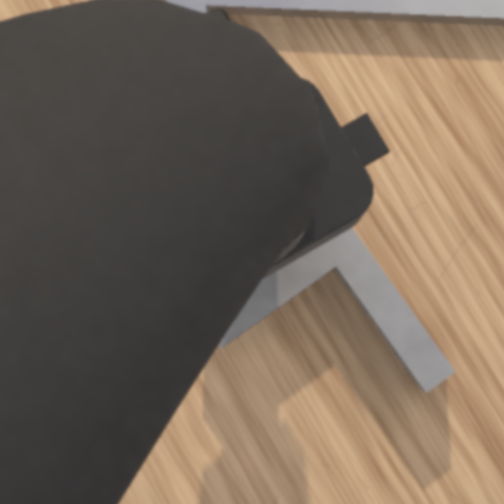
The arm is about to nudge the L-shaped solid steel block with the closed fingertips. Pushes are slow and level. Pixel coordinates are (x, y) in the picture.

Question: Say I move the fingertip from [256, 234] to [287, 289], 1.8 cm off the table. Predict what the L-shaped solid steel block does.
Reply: It slides, and turns counterclockwise by about 10° (seen from above).

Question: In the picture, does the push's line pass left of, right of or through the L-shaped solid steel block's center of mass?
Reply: Left of it

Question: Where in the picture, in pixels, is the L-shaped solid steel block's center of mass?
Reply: [333, 299]

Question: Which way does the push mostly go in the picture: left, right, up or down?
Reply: down
